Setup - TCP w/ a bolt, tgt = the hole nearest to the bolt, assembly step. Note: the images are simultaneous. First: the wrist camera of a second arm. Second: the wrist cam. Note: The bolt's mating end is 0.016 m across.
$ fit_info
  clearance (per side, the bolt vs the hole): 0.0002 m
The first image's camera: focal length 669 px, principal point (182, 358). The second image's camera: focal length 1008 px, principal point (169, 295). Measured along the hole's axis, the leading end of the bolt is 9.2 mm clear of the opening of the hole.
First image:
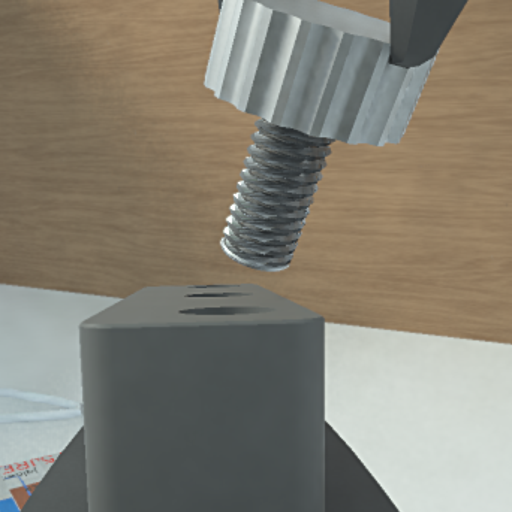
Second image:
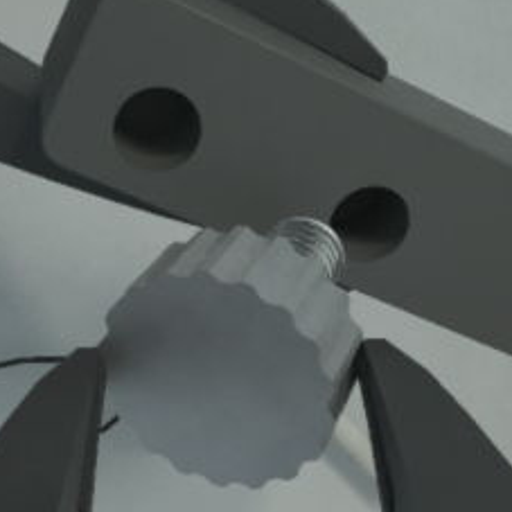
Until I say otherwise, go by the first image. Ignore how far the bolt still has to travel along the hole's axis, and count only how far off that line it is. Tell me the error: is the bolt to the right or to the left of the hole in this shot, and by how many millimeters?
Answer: To the right, 8 millimeters
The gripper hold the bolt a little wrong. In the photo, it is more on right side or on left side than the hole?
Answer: Right side
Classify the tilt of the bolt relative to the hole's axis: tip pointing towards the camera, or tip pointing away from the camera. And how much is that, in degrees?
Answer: 25.8° away
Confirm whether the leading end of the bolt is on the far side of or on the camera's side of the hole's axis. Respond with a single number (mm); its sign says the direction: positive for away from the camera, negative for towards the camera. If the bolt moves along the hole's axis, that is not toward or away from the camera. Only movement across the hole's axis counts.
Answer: -12
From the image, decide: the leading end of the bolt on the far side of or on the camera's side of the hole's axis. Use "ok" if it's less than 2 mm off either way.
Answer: Camera's side
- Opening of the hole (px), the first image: (219, 294)
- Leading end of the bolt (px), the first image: (255, 254)
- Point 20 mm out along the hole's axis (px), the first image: (217, 208)
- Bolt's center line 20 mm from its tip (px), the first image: (284, 164)
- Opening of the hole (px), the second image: (369, 224)
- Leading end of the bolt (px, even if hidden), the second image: (305, 252)
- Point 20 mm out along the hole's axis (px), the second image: (401, 268)
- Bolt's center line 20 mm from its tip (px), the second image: (270, 301)
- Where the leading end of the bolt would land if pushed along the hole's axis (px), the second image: (294, 233)
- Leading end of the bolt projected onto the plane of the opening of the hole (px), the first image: (255, 297)
